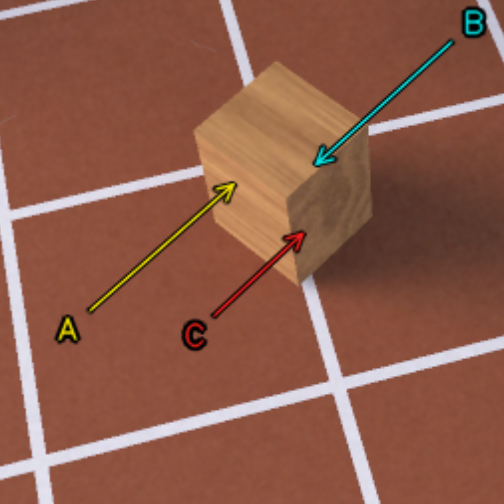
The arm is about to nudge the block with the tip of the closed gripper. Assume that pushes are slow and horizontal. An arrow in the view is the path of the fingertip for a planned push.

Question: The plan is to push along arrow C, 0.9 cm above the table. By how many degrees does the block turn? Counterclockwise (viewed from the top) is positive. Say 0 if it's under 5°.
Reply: 27
